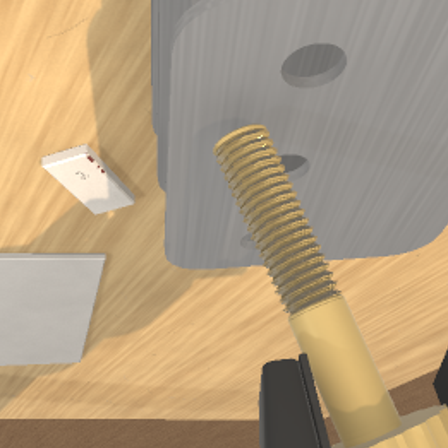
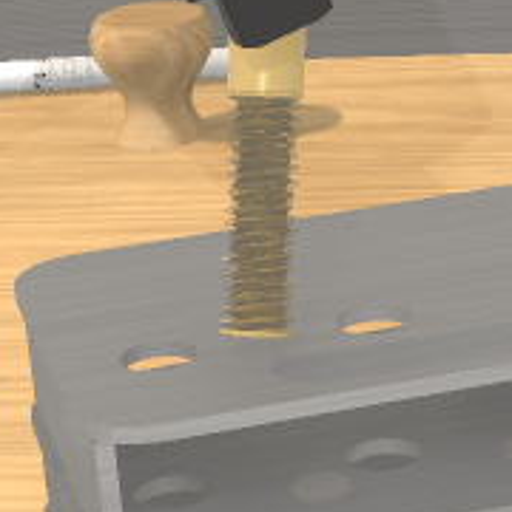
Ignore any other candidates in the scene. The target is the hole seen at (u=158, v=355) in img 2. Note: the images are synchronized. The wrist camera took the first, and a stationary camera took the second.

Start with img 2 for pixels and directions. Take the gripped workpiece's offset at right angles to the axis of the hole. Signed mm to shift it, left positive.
15.6 mm
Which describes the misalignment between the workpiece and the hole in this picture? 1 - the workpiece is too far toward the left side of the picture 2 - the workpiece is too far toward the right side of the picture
2
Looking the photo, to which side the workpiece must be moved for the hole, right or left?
Left
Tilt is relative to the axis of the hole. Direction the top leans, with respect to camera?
Away from the camera.
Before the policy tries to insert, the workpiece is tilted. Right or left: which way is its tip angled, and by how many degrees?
Left, 8 degrees
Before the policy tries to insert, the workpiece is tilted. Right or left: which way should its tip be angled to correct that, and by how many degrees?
Right, 8 degrees
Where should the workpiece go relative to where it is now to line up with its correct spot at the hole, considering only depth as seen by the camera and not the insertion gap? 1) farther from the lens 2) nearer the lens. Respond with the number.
1
